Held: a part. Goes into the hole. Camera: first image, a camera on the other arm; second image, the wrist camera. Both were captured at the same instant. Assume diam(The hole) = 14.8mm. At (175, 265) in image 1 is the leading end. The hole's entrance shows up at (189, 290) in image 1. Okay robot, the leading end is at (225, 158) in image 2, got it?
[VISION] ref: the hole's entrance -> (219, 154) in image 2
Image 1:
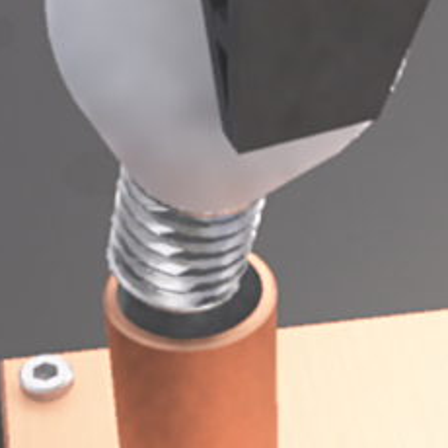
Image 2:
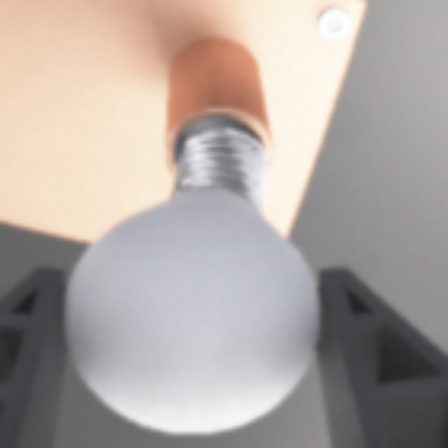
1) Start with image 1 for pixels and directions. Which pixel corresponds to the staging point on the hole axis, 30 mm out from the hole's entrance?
(174, 27)

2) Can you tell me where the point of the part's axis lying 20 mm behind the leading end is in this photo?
(207, 110)

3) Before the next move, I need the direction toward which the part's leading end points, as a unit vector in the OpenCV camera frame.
[-0.15, 0.60, 0.79]

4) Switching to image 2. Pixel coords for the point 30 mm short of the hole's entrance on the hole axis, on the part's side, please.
(226, 274)

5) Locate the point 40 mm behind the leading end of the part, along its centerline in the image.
(181, 363)

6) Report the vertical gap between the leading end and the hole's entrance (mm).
2.8 mm

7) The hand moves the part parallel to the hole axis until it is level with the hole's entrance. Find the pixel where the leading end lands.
(225, 149)

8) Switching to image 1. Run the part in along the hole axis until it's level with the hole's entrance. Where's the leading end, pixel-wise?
(176, 287)

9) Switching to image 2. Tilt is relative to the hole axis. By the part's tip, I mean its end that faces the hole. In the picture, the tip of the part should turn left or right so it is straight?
left

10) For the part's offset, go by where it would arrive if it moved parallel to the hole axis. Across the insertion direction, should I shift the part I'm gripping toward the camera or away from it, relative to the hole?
I should shift it away from the camera.

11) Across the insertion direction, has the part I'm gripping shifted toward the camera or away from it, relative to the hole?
It has shifted toward the camera.

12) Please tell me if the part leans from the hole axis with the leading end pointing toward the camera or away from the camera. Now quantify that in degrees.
toward, 8°

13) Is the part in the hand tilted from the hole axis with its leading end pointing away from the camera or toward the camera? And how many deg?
toward, 8°

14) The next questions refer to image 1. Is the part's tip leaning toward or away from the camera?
It's leaning away from the camera.
